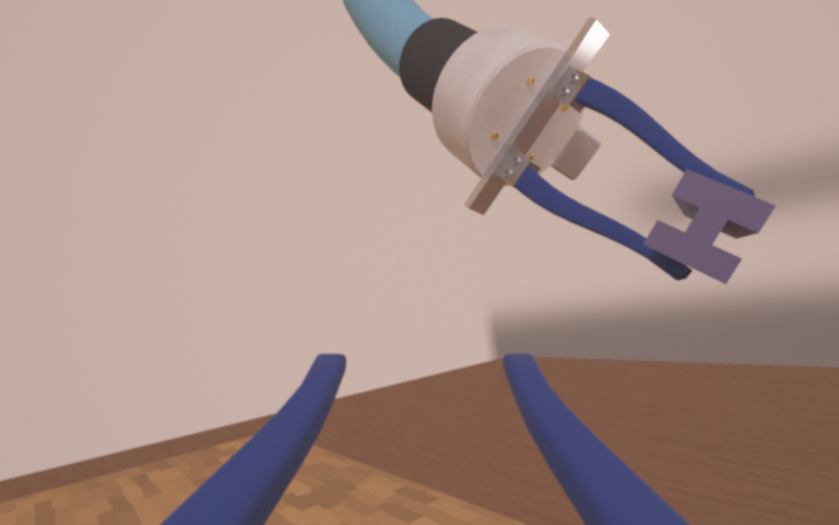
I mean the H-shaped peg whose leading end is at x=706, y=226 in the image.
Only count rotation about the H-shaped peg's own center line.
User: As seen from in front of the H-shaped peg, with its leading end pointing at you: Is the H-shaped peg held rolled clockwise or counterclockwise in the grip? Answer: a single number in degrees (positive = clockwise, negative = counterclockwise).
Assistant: -9.1
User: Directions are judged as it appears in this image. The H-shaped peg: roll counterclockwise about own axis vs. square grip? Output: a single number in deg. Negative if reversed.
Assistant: +9.1
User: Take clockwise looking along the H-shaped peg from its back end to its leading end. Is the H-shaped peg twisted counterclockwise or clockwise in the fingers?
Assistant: Clockwise
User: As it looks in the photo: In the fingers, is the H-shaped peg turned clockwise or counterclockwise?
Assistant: Counterclockwise
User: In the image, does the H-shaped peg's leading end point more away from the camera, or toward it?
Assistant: Toward
